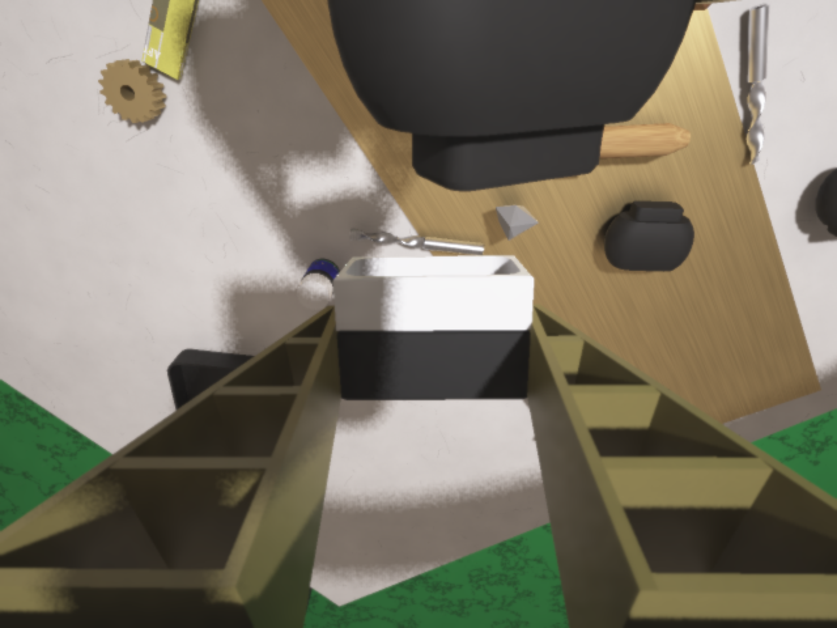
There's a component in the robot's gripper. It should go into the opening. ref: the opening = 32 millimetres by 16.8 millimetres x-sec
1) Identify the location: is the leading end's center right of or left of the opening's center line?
right
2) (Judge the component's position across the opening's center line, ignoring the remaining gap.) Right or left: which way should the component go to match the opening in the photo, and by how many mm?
Left, 12.9 mm
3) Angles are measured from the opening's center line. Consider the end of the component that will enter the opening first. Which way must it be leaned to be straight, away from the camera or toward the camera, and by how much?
Toward the camera, 12°
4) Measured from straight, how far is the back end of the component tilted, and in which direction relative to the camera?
12°, toward the camera
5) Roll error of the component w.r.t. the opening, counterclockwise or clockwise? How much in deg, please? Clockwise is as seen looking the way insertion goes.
counterclockwise, 30°
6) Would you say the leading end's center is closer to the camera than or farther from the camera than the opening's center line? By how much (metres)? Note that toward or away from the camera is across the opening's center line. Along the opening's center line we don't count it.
closer, 0.0037 m
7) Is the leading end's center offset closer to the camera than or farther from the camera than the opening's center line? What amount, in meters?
closer, 0.0037 m
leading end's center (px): x=505, y=171
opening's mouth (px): x=432, y=265
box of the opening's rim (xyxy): [342, 256, 524, 276]
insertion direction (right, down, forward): [0.02, 0.95, 0.30]
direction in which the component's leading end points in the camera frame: [-0.01, 0.87, 0.50]
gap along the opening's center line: 0.0173 m
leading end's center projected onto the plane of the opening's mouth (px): x=501, y=270
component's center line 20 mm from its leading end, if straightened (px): x=509, y=41
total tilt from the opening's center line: 12°
